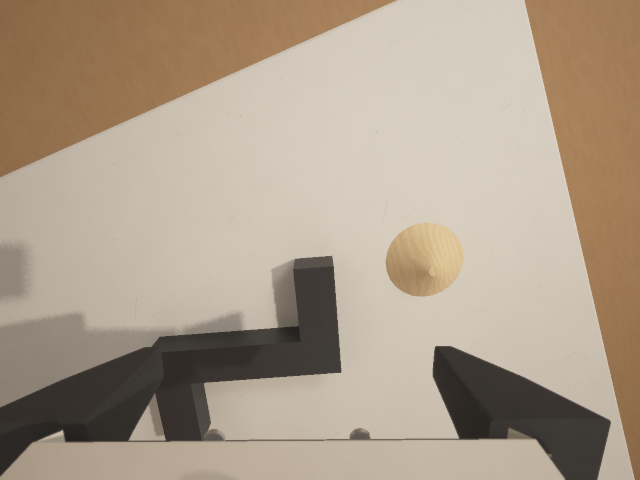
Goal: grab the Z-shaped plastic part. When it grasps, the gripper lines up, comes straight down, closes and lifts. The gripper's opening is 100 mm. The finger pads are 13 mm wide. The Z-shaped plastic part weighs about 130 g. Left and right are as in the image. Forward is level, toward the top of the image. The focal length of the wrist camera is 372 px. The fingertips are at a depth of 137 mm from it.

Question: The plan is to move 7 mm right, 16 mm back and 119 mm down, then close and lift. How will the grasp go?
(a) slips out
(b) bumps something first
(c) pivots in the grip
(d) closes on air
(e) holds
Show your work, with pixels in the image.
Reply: Open fingertips: (244, 282) and (389, 281)
Their height above the table: 13 mm
Way in: clear.
The fingers overlap it by 10 mm from their tips.
Width at the pads: 27 mm
Once gripped, the pads press on it head-on.
Weight: about 130 g
Center of mass: (247, 354), 75 mm horizontally from the middle of where it's gripped
The pads can hold that.
Answer: e

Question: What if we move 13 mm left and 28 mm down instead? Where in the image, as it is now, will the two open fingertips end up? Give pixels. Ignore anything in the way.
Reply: (158, 325) and (384, 324)

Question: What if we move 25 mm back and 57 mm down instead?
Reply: (210, 342) and (397, 341)

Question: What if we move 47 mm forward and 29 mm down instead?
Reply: (178, 220) and (420, 220)

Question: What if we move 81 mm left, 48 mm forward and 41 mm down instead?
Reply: (4, 212) and (231, 212)

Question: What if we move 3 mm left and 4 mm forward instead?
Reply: (153, 352) and (426, 351)

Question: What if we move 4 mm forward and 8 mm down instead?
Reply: (169, 341) and (428, 340)

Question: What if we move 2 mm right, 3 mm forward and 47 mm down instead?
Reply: (204, 301) and (408, 300)
